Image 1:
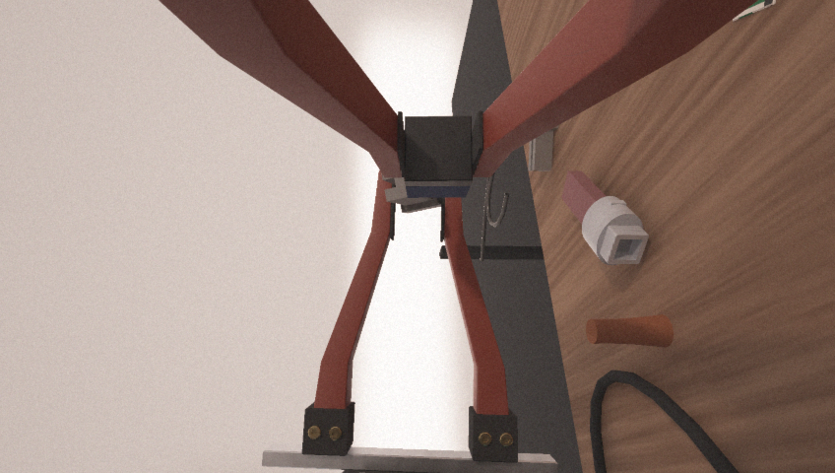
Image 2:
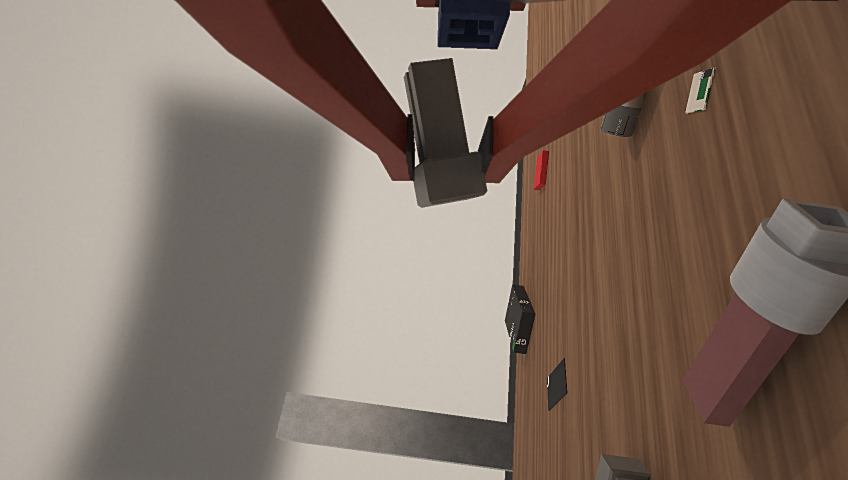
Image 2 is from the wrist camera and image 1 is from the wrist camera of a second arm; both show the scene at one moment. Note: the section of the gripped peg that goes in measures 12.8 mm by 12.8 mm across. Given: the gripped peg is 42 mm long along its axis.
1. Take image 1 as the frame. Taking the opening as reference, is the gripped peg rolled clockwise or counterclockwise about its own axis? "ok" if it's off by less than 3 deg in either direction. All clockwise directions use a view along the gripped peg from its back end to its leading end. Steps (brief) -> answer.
Across its leading end, its midline runs from (396, 164) to (402, 198)
Matched to the opening, that would run from (399, 164) to (399, 198)
So it's rolled about 10° clockwise
Final answer: clockwise
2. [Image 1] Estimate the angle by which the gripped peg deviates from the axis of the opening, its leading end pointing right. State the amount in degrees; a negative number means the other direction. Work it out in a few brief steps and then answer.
Leading end at (399, 181)
10 mm back along its center line: (406, 184)
If it were straight, that would be at (400, 187)
The difference has a component of 5.5 px right
At about 2.51 px/mm, that's 5.5 / 2.51 = 2.2 mm
Its back end leans asin(2.2 / 10) = 13° that way, so its leading end points left
Final answer: -13
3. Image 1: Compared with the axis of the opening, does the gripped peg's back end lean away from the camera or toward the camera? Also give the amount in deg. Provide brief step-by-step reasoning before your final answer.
Leading end at (399, 181)
10 mm back along its center line: (406, 184)
If it were straight, that would be at (400, 187)
The difference has a component of 3.1 px away from the camera
At about 2.46 px/mm, that's 3.1 / 2.46 = 1.3 mm
Its back end leans asin(1.3 / 10) = 7° that way, so its leading end points toward the camera
Final answer: away, 7 deg
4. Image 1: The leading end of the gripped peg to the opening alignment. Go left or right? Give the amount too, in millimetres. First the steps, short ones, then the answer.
Leading end at (399, 181), opening at (436, 169)
Gap along the axis ≈ 12.4 mm
Pushed straight in, it lands at (397, 172)
Its miss has a component of 38.6 px left
Scale that way ≈ 2.85 px/mm
Offset = 38.6 / 2.85 = 13.5 mm
Final answer: right, 13.5 mm
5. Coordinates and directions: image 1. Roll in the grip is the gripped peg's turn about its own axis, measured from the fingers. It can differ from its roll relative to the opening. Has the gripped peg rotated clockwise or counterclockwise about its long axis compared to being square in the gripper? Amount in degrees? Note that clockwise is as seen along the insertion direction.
clockwise, 13 deg
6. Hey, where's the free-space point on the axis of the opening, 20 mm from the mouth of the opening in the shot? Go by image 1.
(434, 183)
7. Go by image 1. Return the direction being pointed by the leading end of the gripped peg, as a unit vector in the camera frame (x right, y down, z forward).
[-0.22, 0.01, -0.97]
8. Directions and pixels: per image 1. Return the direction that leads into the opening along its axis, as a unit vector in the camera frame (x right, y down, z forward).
[-0.01, -0.13, -0.99]
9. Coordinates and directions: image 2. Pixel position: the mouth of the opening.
(471, 32)
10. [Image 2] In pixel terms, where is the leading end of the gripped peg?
(427, 67)
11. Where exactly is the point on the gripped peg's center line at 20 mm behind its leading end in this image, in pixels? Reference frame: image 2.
(438, 132)
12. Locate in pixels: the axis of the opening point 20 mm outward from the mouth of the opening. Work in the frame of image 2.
(470, 94)
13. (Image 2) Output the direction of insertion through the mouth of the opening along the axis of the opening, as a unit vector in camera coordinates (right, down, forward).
[0.03, -0.99, 0.10]
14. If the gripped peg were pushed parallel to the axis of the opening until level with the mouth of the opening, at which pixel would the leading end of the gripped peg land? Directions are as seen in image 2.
(428, 29)
